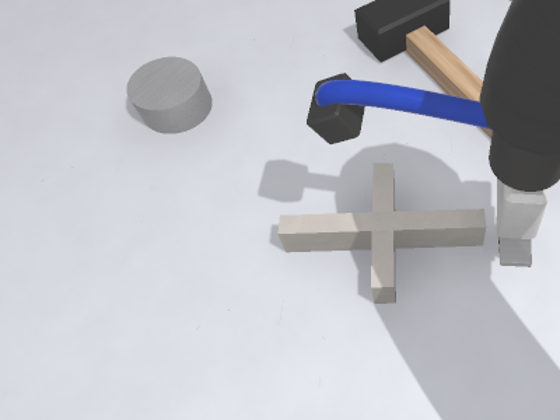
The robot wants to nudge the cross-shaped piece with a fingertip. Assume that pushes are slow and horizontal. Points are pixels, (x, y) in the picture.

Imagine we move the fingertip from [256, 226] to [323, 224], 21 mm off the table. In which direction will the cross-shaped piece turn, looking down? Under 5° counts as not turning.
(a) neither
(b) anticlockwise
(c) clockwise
a
